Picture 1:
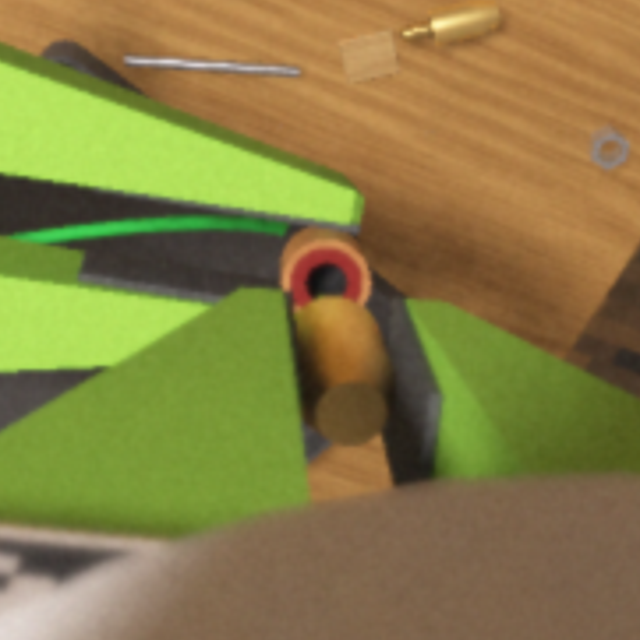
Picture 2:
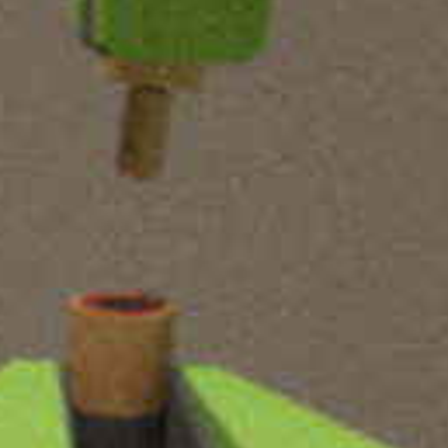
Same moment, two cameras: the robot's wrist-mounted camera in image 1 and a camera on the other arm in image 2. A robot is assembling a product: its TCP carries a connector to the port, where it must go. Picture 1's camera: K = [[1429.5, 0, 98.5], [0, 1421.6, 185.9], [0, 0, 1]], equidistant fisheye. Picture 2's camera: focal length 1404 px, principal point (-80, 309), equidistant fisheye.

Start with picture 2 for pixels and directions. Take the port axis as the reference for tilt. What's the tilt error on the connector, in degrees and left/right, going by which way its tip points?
4° left
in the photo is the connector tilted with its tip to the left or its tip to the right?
left
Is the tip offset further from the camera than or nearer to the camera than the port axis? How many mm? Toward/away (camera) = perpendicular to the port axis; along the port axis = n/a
Nearer, 1 mm
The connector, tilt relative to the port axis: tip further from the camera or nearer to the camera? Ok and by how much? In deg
Nearer, 4°
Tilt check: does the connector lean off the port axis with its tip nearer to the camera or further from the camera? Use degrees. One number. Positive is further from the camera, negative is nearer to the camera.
-4
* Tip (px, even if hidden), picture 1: (324, 314)
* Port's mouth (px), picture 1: (326, 283)
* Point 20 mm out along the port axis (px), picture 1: (332, 317)
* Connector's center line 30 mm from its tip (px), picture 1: (348, 401)
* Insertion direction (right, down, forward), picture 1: [0.11, -0.16, 0.98]
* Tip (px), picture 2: (138, 178)
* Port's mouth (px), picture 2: (123, 304)
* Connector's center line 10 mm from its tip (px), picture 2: (148, 93)
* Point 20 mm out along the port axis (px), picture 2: (132, 139)
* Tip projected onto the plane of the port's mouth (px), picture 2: (130, 306)
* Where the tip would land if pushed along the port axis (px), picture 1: (319, 287)
